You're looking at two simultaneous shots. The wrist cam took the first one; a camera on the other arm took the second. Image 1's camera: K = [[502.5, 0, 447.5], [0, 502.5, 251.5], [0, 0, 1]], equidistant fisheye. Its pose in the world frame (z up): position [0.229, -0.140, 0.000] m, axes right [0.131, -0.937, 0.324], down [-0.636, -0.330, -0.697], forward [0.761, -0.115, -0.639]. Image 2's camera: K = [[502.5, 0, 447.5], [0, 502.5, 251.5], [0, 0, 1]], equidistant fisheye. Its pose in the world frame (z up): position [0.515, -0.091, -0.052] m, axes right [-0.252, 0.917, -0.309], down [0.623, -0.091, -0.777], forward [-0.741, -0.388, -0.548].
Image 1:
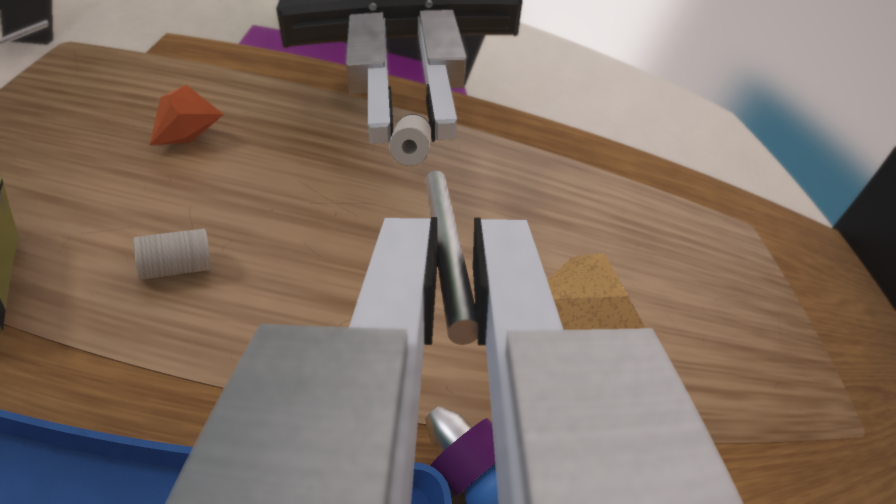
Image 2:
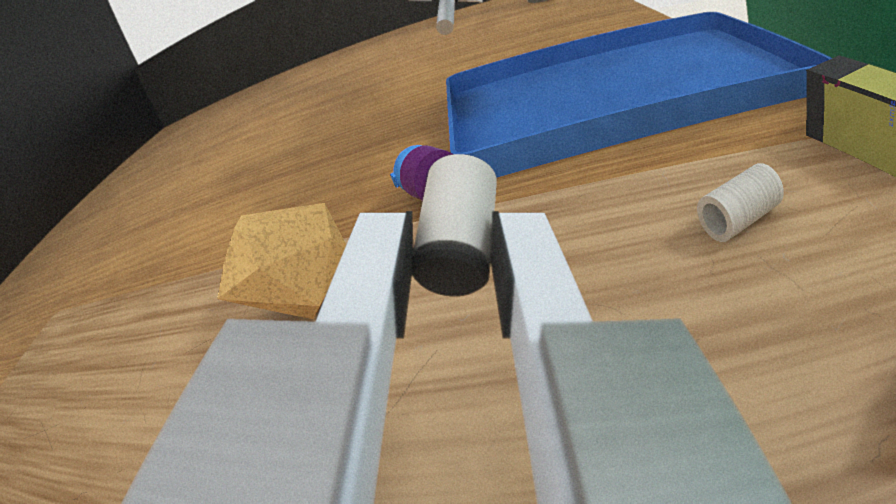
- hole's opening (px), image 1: (409, 146)
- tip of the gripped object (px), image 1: (435, 180)
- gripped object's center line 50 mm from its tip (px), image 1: (454, 278)
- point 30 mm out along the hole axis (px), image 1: (403, 167)
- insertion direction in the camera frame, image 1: [-0.01, -0.45, 0.89]
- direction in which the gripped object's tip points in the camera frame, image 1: [-0.10, -0.52, 0.85]
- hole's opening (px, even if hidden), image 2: (462, 178)
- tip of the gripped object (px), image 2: (444, 27)
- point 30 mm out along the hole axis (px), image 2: (472, 106)
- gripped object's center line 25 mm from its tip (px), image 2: (446, 2)
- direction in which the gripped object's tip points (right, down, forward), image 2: [-0.03, 0.75, -0.66]
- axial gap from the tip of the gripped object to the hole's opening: 65.7 mm
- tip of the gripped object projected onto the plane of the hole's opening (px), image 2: (412, 154)
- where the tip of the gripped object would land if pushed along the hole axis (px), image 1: (438, 129)
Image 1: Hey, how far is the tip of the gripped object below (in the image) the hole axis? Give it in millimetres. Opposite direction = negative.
-7.2
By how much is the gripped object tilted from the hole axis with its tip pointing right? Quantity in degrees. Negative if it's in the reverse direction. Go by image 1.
-5
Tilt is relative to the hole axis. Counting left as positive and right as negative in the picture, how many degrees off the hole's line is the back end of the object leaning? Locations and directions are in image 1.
-5°
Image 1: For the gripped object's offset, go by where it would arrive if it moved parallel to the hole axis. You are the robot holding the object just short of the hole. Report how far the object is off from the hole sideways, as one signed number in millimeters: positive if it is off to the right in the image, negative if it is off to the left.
+12.0 mm
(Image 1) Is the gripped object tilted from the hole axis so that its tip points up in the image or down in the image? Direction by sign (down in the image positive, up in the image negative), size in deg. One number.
-5
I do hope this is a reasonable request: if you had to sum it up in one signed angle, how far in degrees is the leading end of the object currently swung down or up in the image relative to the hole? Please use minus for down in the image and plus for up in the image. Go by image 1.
+5°
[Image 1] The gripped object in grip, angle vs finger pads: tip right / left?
left
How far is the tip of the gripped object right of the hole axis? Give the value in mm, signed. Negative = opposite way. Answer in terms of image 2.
-13.1
